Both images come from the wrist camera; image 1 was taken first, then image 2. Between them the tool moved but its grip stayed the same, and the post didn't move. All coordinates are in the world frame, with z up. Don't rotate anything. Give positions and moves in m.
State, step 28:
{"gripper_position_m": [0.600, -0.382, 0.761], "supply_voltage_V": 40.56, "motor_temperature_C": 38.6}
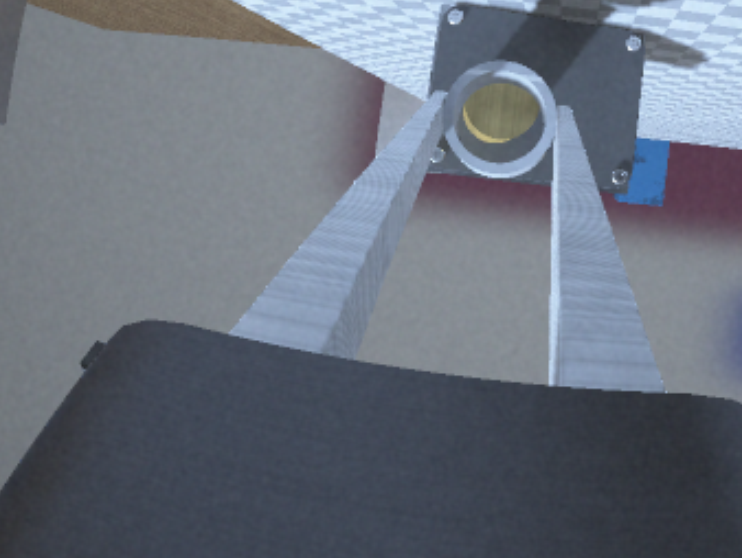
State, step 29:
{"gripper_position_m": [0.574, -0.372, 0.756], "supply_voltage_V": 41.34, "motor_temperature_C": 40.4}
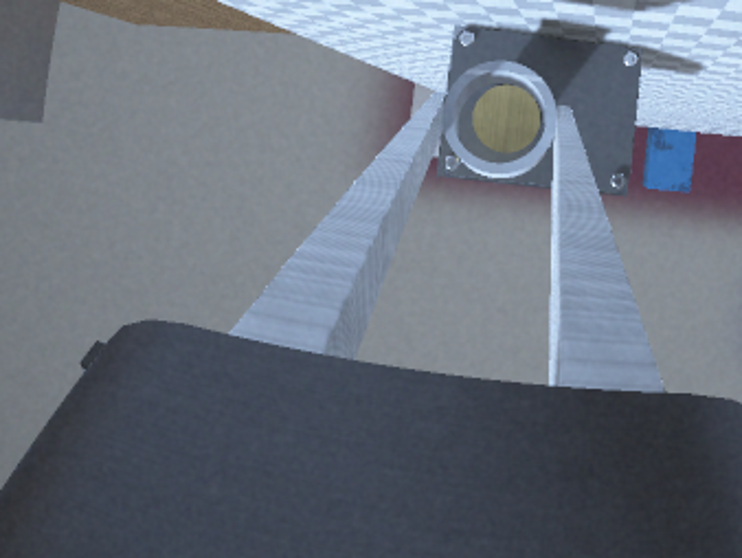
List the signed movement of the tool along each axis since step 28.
[-0.026, 0.010, -0.005]
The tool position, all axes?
[0.574, -0.372, 0.756]
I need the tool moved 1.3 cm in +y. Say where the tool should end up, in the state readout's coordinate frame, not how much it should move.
[0.574, -0.359, 0.756]
